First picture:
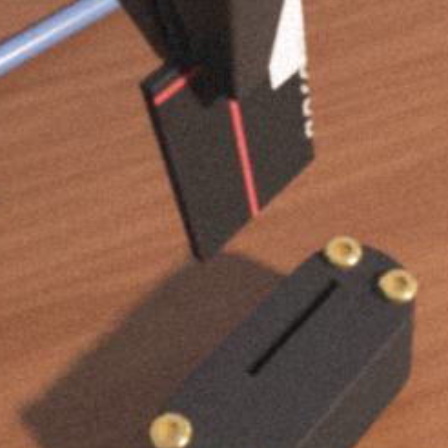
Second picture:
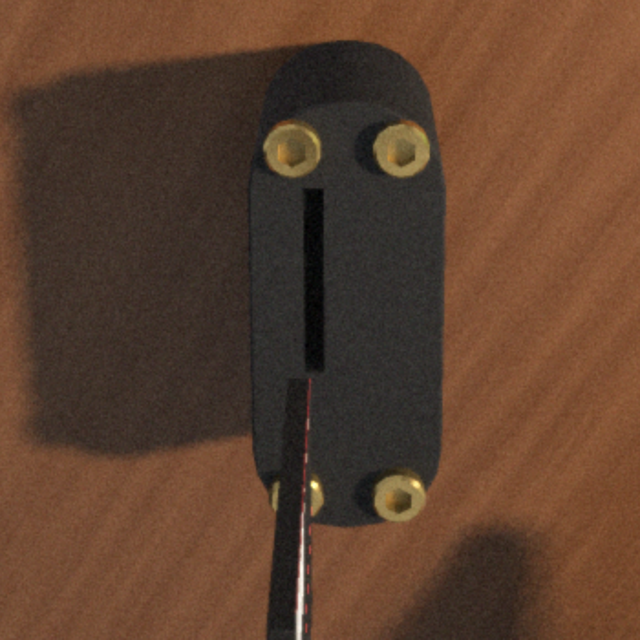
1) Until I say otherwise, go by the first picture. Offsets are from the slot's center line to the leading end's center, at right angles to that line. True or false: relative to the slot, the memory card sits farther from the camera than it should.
False

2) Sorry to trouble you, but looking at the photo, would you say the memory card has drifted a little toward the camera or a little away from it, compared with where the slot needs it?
toward

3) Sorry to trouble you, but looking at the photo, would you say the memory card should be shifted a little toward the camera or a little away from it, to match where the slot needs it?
away

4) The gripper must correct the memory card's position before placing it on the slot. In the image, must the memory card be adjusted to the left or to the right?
To the right
